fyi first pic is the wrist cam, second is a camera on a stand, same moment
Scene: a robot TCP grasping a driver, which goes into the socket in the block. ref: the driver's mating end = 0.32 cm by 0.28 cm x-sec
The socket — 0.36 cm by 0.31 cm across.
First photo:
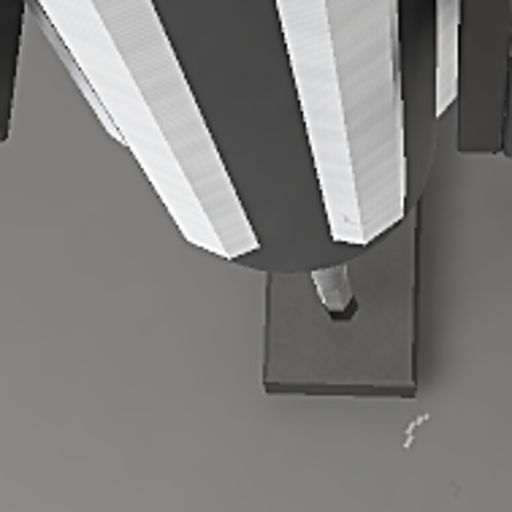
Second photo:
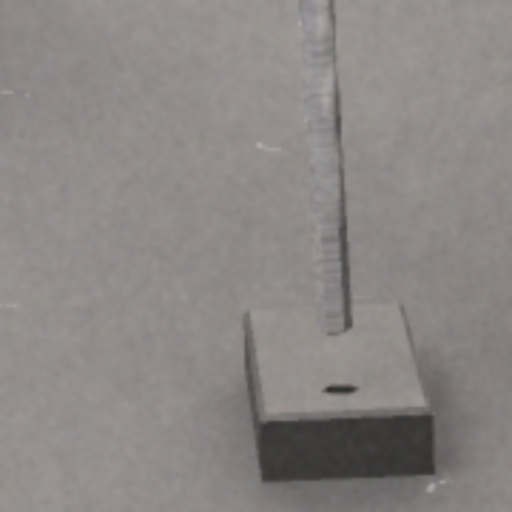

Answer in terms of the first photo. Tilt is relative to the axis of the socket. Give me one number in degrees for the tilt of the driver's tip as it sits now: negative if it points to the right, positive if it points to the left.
-1.9°
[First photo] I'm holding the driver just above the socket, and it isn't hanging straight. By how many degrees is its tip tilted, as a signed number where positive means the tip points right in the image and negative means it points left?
1.9°
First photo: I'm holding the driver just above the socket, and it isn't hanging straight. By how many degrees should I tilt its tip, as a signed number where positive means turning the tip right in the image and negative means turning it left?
-1.9°
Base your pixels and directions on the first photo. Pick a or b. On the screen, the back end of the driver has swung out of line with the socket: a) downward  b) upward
a
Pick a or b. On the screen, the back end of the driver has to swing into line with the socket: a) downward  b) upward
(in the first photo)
b
